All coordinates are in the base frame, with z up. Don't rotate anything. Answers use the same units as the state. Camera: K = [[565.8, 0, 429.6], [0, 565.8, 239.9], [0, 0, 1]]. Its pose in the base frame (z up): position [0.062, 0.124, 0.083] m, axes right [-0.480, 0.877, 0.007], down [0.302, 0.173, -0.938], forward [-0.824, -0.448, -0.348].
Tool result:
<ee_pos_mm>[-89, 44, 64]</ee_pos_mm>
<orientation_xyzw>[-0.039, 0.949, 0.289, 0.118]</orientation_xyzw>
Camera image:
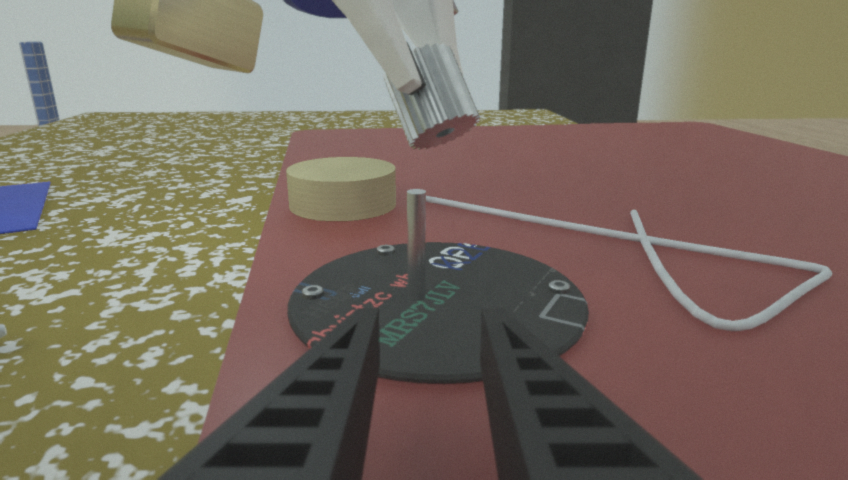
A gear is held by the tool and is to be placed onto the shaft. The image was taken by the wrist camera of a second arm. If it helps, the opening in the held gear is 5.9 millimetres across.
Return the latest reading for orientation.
[-0.039, 0.949, 0.289, 0.118]
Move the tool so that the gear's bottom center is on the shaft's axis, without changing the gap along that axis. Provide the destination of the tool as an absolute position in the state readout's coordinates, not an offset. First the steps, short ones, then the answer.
Now at [-89, 44, 64]
Move by [8, -5, 0]
x: -89 + 8 = -81
y: 44 - 5 = 39
z: 64 + 0 = 64
=> [-81, 39, 64]
